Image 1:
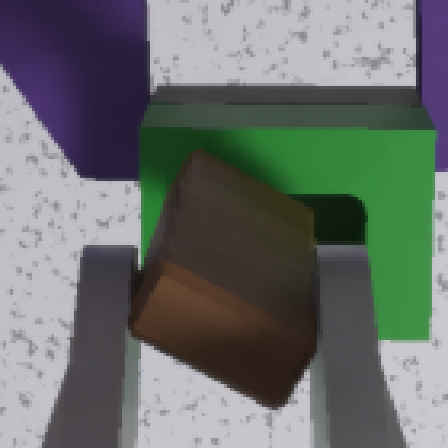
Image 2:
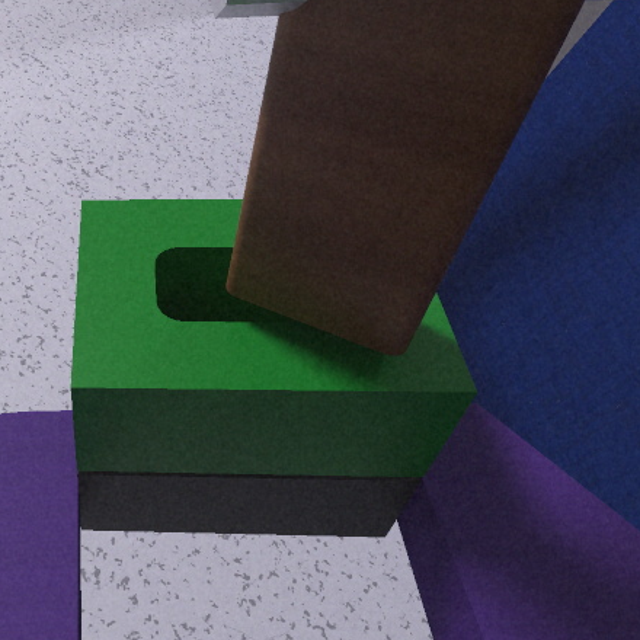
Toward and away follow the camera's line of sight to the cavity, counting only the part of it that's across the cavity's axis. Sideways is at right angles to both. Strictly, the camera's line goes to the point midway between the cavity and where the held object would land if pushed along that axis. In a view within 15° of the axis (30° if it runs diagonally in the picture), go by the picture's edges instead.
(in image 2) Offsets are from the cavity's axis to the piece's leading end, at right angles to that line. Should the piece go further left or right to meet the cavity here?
left
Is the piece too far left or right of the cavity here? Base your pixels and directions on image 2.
right
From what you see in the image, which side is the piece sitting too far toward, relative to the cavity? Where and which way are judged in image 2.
The right
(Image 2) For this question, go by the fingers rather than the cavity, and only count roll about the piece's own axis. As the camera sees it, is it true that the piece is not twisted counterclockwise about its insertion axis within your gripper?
Yes
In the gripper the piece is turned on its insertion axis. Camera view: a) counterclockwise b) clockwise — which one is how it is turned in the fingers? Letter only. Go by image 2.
b
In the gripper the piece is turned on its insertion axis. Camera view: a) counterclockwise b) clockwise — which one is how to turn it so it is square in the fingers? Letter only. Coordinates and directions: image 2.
a
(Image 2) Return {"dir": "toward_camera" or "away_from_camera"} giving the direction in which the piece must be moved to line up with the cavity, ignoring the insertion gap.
{"dir": "away_from_camera"}
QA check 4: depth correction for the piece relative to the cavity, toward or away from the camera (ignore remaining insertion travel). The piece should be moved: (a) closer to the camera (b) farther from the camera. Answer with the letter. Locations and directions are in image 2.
b
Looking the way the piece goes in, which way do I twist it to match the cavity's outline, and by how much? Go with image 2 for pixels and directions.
Counterclockwise, 28°
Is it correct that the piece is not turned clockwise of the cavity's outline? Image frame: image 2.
No
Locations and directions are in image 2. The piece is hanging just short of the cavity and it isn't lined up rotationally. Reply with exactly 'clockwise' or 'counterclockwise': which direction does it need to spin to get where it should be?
counterclockwise
